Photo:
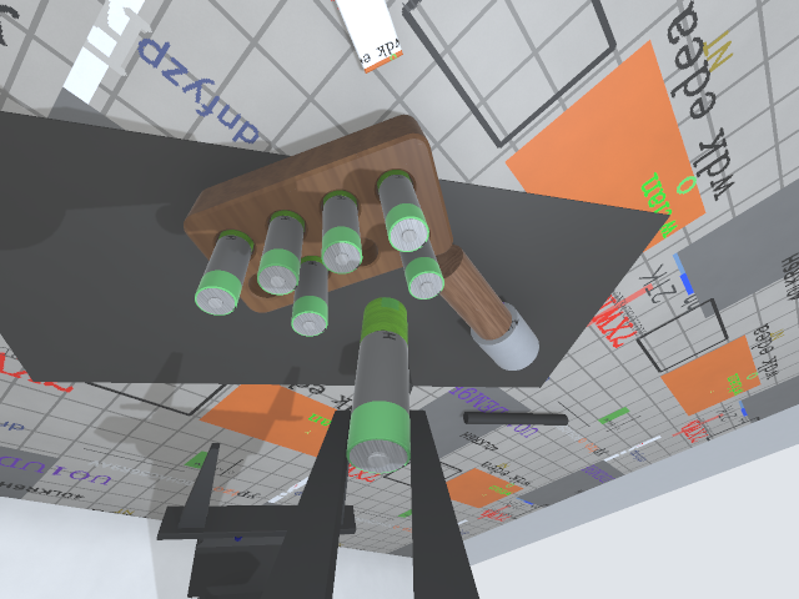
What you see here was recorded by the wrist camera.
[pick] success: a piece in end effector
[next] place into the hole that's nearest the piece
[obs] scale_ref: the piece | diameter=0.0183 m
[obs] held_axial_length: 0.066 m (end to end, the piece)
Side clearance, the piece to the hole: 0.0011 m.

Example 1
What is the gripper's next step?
Swing the piece's rear end 7.5° to the right and 6.0° away from the viewer, pivoting on its tip. Shift the piece 7.9 mm to the left and 17.8 mm away from the viewer. Then push it straight in.

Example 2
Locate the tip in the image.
(385, 314)

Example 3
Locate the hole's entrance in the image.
(361, 253)

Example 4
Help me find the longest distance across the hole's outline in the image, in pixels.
34 px

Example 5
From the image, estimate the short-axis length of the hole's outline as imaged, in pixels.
28 px

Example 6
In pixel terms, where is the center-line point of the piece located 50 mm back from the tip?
(380, 412)

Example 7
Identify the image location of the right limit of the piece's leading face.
(406, 313)

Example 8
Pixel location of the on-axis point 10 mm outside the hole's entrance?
(362, 263)

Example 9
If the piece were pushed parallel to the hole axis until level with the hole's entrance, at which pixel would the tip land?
(371, 226)

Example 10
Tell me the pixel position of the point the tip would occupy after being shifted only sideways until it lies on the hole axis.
(371, 344)
